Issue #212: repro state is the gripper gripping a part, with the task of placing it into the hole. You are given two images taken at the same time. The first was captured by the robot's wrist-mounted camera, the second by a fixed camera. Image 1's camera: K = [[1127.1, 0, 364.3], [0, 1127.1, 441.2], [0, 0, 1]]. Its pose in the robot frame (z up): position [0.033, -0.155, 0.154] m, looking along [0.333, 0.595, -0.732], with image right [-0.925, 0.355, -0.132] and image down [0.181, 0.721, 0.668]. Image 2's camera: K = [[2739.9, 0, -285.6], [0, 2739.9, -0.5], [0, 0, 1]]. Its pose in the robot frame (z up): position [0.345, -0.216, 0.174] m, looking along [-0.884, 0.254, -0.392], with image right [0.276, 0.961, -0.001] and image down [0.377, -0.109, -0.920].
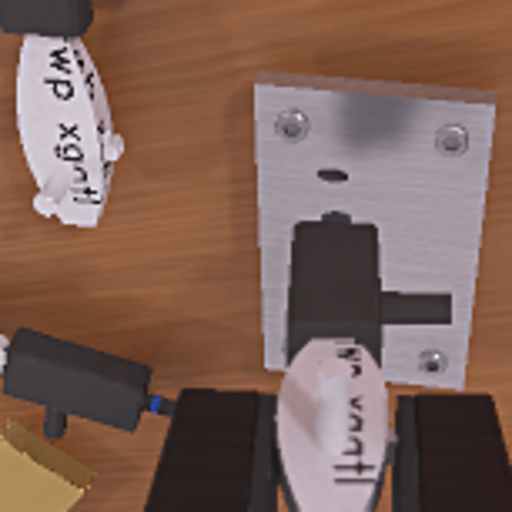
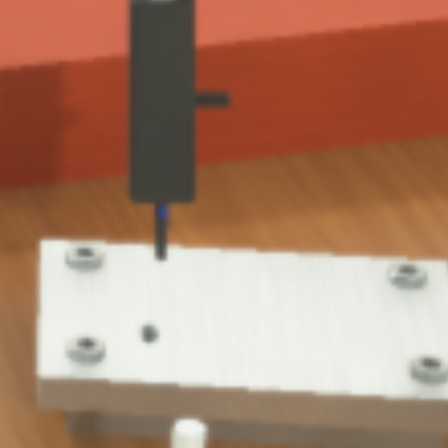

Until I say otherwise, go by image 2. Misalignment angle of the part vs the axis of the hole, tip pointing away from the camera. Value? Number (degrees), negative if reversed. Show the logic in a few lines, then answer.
If it were straight, the part would be seen about 62° from end-on
It's seen about 70° from end-on
Its tail end leans 70 - 62 = 8° away from the camera, so its tip points toward the camera
Answer: -8
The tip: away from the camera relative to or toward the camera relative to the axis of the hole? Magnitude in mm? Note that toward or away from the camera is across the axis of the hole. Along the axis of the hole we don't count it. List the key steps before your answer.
Image 2: tip at (161, 256), hole at (148, 333)
Image 1: tip at (335, 216), hole at (332, 175)
Let g be the gap along the axis, d the offset away from image 2's camera, and s the offset to the right in image 2
s ≈ 0.8 mm
In image 2 it looks 9.3 mm out along the axis: 0.87 g + 0.49 d = 9.3
In image 1 it looks 2.1 mm across the axis (right is positive): 0.98 d + 0.19 s = 2.1
Solving: g = 9.6 mm, d = 2.0 mm
Answer: away, 2.0 mm
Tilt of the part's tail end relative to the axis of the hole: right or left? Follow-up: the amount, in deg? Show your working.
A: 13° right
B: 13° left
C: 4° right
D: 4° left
Tip at (161, 256)
20 mm back along its center line: (161, 94)
If it were straight, that would be at (171, 103)
The difference has a component of 11.4 px left
At about 8.7 px/mm, that's 11.4 / 8.7 = 1.3 mm
Its tail end leans asin(1.3 / 20) = 4° that way, so its tip points right
Answer: D
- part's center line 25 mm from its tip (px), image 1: (334, 313)
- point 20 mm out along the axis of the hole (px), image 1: (309, 250)
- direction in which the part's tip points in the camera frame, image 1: [-0.01, -0.63, 0.77]
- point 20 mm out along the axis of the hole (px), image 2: (159, 184)
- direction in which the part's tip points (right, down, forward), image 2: [0.04, 0.97, 0.25]
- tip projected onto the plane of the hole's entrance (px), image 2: (156, 326)
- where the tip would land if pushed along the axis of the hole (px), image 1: (345, 182)
